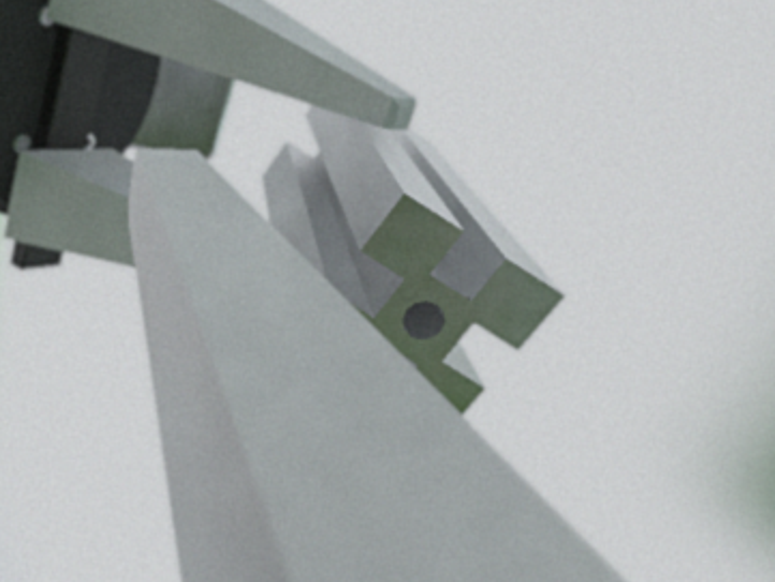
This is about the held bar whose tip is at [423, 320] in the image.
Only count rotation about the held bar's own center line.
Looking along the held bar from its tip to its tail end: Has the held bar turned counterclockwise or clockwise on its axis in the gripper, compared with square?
clockwise
